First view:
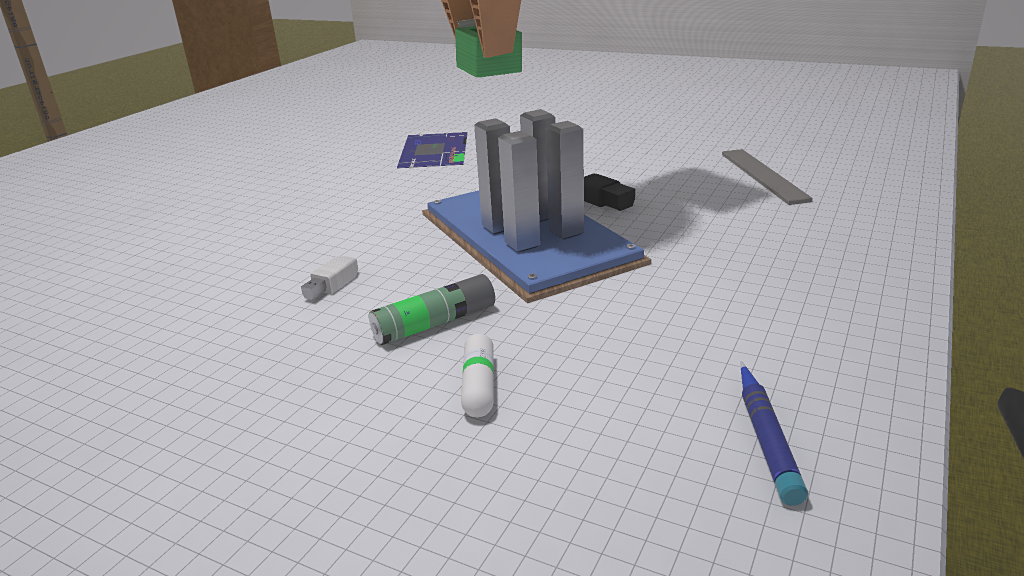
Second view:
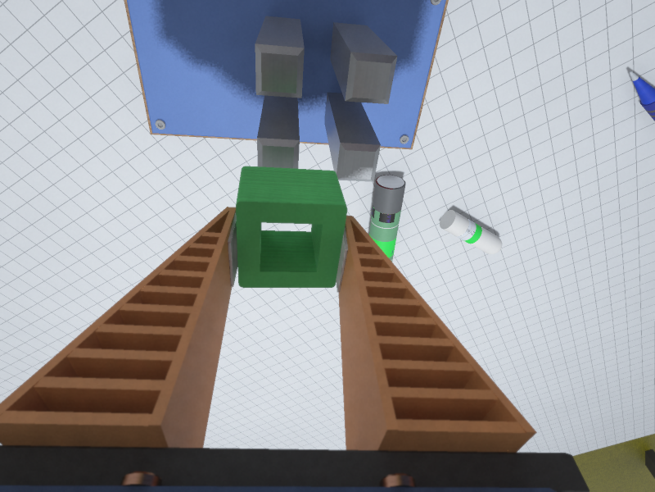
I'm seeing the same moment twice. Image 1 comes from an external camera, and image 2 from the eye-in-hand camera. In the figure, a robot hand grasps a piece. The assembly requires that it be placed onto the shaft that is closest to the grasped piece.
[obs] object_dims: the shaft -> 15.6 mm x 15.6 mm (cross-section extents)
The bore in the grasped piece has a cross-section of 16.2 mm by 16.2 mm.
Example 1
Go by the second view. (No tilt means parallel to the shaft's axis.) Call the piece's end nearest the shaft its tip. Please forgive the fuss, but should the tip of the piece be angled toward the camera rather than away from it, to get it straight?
Yes
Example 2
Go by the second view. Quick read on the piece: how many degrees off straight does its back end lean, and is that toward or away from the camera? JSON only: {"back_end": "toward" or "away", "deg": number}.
{"back_end": "toward", "deg": 2}
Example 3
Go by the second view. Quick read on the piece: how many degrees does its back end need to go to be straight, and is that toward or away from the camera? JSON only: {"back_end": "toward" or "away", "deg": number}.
{"back_end": "away", "deg": 2}
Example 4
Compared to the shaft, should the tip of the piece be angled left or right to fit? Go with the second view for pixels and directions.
Right.
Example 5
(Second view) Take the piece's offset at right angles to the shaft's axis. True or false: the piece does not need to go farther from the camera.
True
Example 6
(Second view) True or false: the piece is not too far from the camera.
False
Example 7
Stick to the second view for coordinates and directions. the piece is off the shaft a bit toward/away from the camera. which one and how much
away, 1.5 mm
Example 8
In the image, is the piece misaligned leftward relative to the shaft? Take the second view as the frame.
No
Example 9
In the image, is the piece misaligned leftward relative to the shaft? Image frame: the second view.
No
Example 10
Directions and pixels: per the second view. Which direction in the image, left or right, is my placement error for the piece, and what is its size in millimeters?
Right, 3.9 mm
